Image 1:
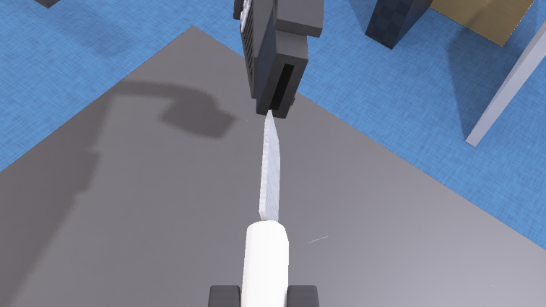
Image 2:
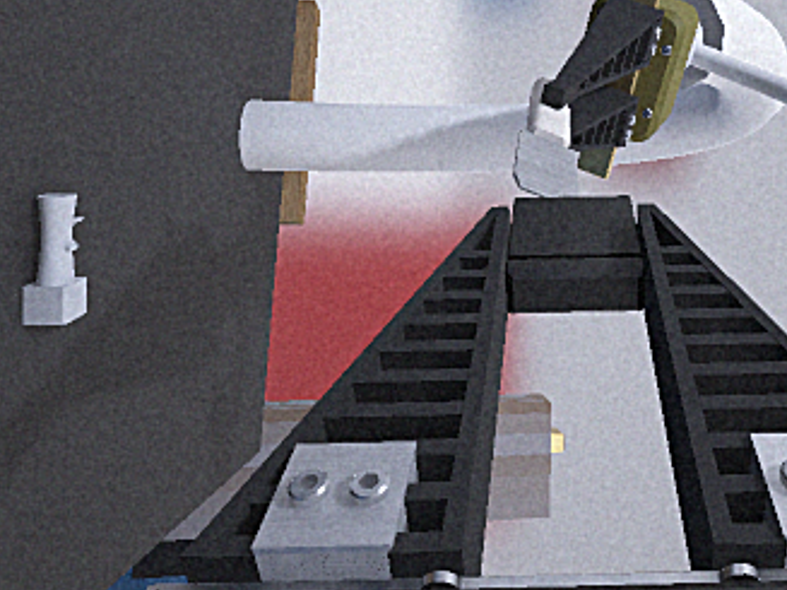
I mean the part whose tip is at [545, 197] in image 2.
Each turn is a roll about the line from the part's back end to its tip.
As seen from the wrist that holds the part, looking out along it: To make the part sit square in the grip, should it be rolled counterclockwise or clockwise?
clockwise
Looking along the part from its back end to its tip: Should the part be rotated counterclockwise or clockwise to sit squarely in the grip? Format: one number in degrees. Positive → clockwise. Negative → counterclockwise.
11
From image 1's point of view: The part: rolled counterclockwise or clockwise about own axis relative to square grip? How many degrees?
counterclockwise, 11°
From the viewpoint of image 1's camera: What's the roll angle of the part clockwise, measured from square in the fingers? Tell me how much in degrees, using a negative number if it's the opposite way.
-11
